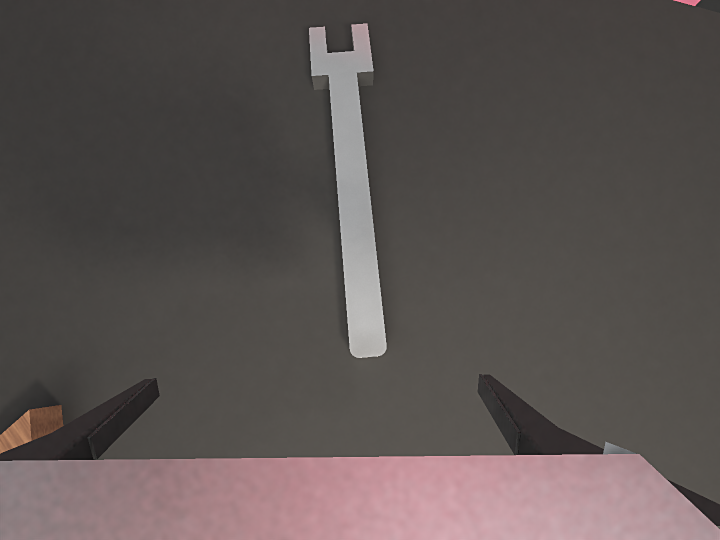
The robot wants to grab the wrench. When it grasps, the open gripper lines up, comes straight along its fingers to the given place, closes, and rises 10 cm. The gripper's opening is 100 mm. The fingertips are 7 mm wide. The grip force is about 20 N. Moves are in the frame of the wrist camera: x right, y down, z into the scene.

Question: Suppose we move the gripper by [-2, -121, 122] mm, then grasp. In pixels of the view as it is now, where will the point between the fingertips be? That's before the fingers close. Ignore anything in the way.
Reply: [339, 148]

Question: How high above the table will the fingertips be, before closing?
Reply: 8 mm

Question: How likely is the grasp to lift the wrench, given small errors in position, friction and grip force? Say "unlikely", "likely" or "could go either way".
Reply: likely
